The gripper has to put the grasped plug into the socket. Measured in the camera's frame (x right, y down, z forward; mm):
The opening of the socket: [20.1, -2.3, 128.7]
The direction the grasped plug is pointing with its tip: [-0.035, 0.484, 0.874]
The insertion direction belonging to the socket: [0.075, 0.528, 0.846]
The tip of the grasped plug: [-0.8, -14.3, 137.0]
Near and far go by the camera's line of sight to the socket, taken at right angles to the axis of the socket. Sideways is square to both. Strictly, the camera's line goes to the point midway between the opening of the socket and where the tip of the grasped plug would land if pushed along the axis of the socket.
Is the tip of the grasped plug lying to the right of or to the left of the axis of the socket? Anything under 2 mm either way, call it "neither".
Left
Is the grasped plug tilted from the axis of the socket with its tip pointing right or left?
Left
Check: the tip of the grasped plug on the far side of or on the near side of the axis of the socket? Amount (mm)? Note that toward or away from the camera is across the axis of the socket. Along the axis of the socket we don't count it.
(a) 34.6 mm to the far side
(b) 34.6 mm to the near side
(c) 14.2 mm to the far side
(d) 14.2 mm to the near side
c
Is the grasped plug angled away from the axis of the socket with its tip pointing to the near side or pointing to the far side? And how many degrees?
Far side, 3°
